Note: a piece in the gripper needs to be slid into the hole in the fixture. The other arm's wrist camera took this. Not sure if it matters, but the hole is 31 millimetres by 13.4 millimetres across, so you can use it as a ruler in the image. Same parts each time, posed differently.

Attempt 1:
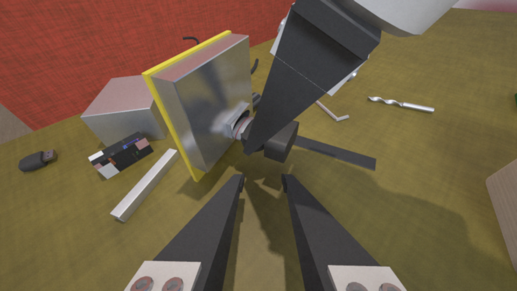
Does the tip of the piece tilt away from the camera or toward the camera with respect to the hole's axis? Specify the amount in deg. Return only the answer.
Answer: toward, 1°
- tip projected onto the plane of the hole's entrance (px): (239, 126)
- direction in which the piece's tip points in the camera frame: [-0.90, -0.30, 0.33]

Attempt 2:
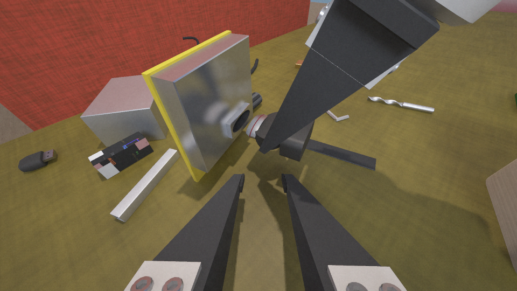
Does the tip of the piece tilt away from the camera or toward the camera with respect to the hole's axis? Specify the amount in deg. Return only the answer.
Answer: 0°
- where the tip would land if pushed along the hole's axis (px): (241, 120)
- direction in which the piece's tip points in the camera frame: [-0.89, -0.30, 0.34]

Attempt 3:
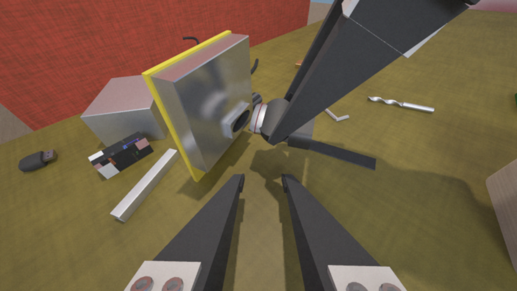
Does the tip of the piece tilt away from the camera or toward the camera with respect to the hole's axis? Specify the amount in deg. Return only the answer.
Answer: toward, 9°
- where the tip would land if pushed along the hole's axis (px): (240, 113)
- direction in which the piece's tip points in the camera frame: [-0.96, -0.19, 0.21]

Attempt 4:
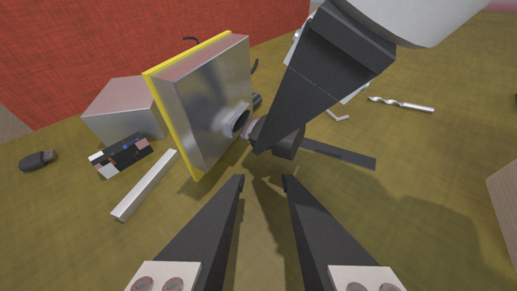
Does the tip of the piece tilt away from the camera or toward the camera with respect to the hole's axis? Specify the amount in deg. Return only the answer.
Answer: away, 4°
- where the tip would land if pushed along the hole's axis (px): (242, 125)
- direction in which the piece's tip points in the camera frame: [-0.88, -0.24, 0.42]

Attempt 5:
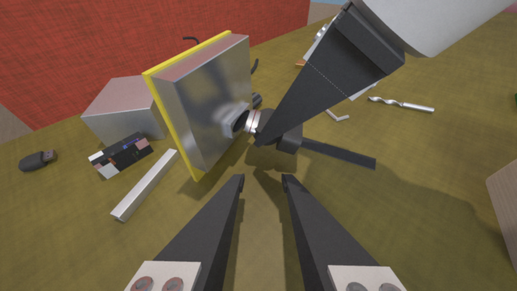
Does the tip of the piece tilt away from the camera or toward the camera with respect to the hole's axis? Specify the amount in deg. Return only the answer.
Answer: toward, 23°
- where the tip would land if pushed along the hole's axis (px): (243, 118)
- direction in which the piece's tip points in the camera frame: [-0.95, -0.30, -0.05]
